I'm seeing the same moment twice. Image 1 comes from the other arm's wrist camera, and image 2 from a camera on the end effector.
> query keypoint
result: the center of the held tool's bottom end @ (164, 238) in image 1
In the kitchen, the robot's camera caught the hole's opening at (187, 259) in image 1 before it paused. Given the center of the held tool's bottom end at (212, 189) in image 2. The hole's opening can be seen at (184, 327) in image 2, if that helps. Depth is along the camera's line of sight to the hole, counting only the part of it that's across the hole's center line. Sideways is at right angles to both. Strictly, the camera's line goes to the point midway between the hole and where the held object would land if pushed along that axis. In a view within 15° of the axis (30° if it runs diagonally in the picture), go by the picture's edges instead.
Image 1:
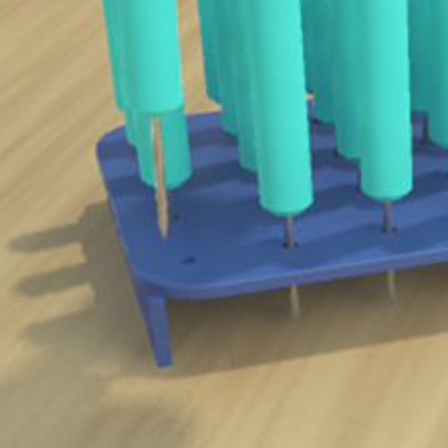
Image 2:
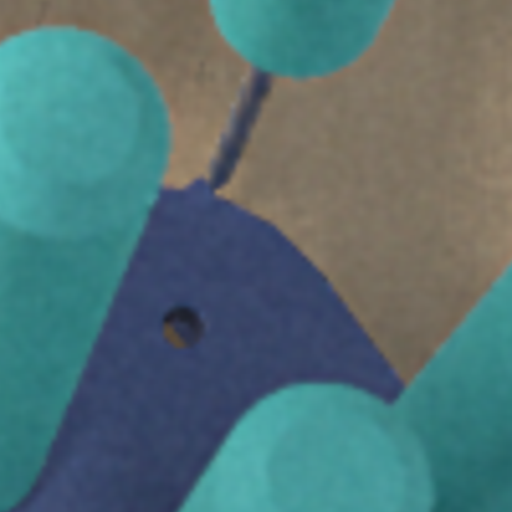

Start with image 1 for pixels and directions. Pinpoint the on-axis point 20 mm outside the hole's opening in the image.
(177, 172)
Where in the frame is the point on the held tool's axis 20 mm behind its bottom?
(157, 147)
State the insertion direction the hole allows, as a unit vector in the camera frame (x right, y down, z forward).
[0.00, 0.87, 0.50]
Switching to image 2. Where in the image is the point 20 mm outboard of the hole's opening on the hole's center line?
(241, 217)
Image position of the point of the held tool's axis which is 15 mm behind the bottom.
(252, 97)
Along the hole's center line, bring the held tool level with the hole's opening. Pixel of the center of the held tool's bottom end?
(189, 236)
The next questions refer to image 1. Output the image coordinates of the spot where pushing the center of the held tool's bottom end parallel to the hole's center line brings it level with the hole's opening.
(169, 274)
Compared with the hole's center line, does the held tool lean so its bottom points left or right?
left
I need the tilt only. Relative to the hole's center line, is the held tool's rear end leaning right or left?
right
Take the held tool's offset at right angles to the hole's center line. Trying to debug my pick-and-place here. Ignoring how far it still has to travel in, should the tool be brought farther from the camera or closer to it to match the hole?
Farther
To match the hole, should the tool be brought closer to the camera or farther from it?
Farther
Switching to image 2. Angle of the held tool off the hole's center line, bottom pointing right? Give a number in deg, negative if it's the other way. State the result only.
1
